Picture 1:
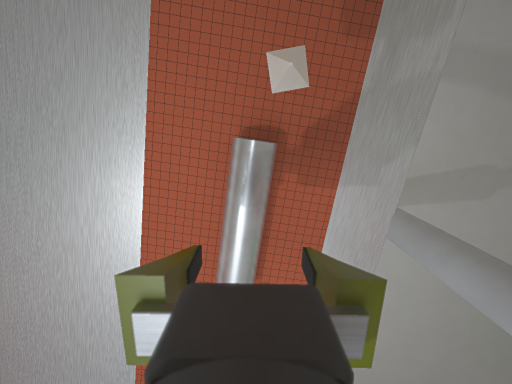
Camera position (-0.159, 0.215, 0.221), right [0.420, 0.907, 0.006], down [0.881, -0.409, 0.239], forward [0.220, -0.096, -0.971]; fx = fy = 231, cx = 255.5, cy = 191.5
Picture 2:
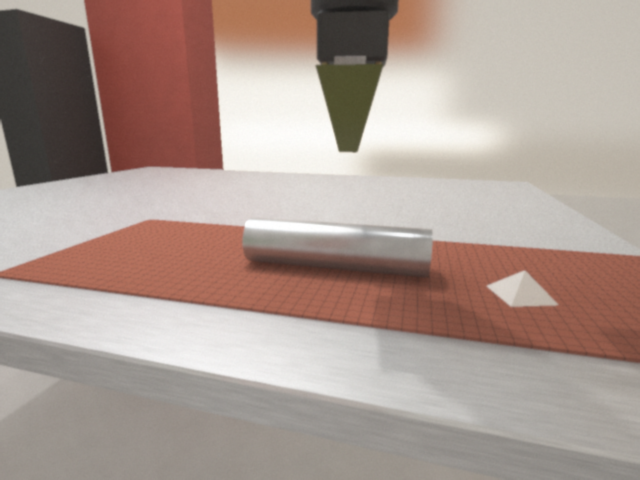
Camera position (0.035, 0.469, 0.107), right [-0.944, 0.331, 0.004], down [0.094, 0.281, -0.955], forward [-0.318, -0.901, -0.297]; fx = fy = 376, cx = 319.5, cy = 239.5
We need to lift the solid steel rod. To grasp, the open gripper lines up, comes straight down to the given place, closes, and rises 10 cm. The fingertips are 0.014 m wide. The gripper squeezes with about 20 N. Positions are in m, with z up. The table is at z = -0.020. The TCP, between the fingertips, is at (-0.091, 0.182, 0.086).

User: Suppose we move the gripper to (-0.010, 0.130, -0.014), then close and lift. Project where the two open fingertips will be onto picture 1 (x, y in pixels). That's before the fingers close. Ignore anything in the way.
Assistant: (214, 286) and (269, 287)

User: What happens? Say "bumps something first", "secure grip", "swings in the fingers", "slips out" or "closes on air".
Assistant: swings in the fingers

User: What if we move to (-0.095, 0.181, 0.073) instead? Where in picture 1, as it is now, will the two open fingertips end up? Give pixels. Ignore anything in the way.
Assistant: (201, 241) and (293, 242)

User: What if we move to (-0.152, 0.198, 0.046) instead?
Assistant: (194, 153) and (280, 155)
